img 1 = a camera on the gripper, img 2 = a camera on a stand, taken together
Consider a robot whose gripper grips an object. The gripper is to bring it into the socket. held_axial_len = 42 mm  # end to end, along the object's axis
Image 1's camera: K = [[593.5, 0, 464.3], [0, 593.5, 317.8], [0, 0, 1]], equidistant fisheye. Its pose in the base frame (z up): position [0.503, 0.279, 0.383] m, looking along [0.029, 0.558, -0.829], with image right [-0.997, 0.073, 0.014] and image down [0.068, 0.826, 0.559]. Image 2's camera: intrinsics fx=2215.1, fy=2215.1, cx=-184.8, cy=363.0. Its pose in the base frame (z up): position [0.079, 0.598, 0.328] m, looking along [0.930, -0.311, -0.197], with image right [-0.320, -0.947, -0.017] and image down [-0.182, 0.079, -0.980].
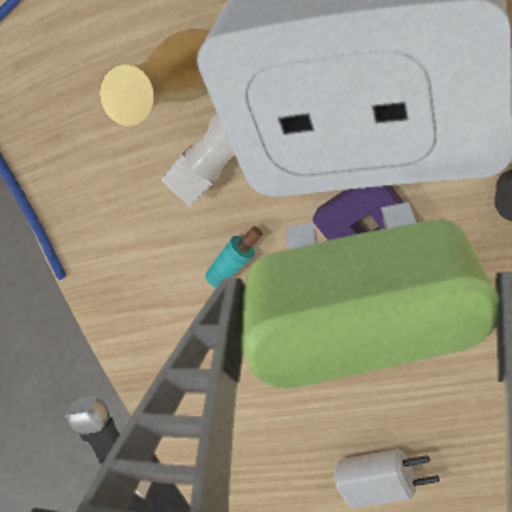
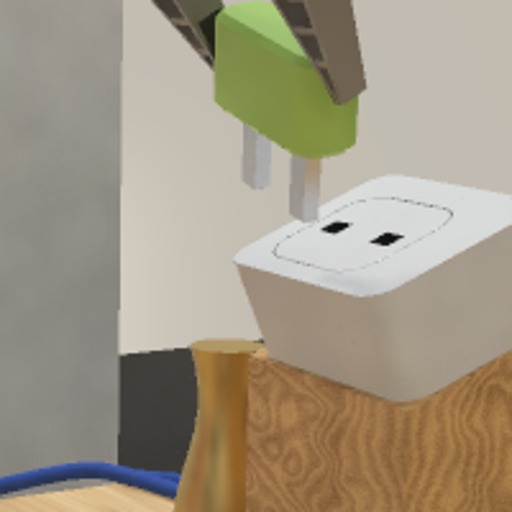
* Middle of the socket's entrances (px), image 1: (342, 118)
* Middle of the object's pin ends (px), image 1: (348, 221)
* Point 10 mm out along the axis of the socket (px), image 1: (337, 146)
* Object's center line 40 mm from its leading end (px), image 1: (373, 334)
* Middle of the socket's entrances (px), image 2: (360, 233)
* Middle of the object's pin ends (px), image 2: (278, 201)
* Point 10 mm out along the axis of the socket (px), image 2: (347, 195)
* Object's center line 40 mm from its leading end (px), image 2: (286, 37)
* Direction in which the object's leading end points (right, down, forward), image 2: [0.05, 0.89, 0.45]
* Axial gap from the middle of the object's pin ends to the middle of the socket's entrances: 16.6 mm
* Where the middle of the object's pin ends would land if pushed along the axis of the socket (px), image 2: (301, 264)
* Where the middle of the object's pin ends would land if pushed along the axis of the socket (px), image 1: (354, 171)
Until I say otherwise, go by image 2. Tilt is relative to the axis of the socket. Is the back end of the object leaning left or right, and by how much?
Right, 20°
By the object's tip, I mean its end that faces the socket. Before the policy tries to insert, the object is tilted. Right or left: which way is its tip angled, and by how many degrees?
Left, 20 degrees
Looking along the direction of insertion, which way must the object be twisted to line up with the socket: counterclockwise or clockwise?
counterclockwise
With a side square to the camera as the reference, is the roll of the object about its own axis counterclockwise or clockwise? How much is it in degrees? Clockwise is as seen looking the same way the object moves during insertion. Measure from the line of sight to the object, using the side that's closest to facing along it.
Counterclockwise, 31 deg
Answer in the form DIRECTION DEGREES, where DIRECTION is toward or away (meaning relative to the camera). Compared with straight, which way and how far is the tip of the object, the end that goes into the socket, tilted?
away 6
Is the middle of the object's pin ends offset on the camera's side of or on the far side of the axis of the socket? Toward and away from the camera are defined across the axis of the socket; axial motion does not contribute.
Camera's side
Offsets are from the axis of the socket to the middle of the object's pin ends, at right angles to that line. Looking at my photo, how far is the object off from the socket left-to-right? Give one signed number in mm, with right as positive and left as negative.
-15.2 mm
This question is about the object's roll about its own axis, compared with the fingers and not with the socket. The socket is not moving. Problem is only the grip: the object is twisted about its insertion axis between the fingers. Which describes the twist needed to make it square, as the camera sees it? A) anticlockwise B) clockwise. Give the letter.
B
